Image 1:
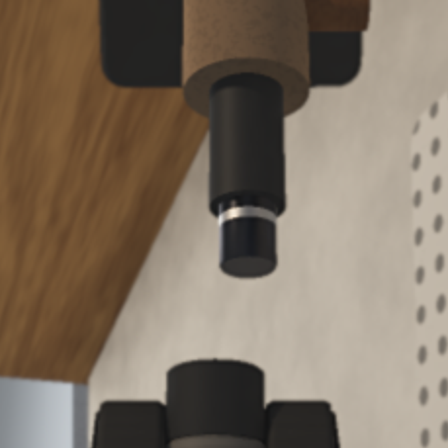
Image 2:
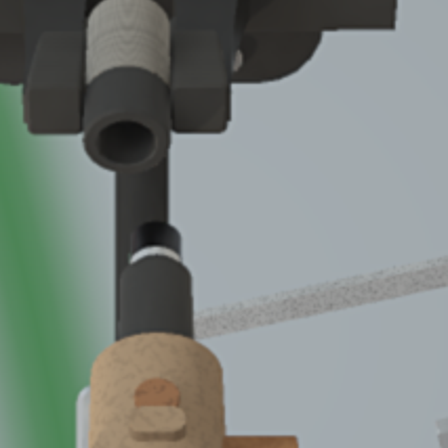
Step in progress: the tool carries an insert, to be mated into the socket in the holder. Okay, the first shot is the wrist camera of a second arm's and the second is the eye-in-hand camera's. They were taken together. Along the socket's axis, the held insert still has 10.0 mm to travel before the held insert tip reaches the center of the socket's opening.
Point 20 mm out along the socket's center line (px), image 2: [124, 259]
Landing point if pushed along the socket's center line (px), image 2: [155, 183]
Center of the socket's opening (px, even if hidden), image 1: [215, 371]
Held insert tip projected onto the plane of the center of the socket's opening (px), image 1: [249, 353]
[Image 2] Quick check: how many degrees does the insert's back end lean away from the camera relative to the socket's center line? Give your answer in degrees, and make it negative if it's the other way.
-3
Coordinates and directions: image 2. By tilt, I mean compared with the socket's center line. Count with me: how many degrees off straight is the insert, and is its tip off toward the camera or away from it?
3 degrees, away from the camera.
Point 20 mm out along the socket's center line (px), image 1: [215, 211]
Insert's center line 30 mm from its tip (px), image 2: [157, 426]
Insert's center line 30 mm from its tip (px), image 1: [245, 41]
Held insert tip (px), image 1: [248, 268]
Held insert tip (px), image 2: [155, 238]
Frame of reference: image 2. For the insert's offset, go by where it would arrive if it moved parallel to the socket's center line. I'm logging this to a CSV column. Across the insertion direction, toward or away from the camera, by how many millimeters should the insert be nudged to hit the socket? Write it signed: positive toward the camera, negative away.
7.1
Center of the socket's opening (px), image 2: [126, 143]
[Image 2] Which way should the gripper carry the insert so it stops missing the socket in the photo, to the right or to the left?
It should carry it to the left.
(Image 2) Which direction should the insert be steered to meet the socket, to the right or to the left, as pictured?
It should be steered to the left.
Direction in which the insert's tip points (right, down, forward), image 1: [0.00, 0.92, -0.39]
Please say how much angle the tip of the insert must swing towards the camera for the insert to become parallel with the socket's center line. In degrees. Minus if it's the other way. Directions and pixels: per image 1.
-3
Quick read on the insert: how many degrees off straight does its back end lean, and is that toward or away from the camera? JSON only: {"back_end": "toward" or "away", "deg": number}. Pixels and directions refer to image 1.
{"back_end": "away", "deg": 3}
